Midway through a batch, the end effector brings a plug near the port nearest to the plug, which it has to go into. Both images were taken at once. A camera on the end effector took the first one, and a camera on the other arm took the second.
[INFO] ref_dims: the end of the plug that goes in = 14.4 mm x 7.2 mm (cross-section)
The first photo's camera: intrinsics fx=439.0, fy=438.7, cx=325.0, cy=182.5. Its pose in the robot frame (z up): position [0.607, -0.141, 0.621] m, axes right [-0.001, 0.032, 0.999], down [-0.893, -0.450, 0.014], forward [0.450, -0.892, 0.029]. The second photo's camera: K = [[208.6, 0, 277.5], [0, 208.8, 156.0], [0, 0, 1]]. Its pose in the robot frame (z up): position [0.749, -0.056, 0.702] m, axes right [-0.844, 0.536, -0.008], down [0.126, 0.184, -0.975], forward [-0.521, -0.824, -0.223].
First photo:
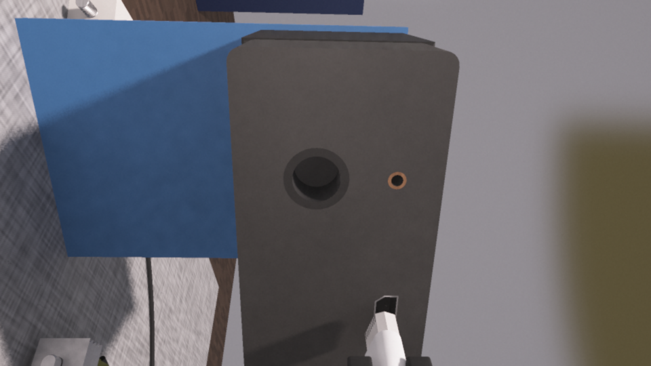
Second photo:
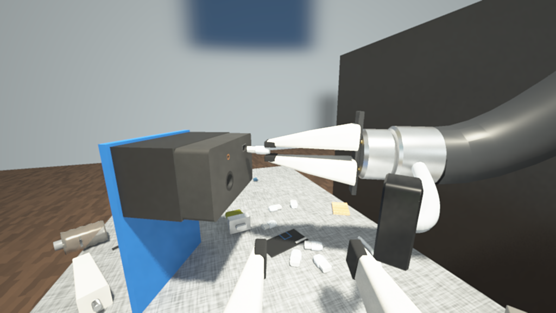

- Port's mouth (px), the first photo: [385, 312]
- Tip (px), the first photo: [378, 325]
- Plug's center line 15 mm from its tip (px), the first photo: [383, 354]
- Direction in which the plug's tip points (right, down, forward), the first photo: [0.00, -0.38, 0.92]
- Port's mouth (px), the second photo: [244, 147]
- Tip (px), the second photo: [248, 149]
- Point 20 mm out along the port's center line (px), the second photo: [258, 148]
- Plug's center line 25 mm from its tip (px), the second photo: [266, 150]
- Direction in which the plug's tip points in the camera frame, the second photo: [-0.99, -0.04, 0.14]
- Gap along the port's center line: 5 mm
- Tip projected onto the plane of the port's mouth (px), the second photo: [244, 149]
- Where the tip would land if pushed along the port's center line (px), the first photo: [376, 317]
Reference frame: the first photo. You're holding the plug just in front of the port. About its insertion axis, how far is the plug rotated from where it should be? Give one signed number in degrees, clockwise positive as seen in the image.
+19.0°
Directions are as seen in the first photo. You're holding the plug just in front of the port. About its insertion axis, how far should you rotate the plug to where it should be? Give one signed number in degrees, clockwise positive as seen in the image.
-19.0°
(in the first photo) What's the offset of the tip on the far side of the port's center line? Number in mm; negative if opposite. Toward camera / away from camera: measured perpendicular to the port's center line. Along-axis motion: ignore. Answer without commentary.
1
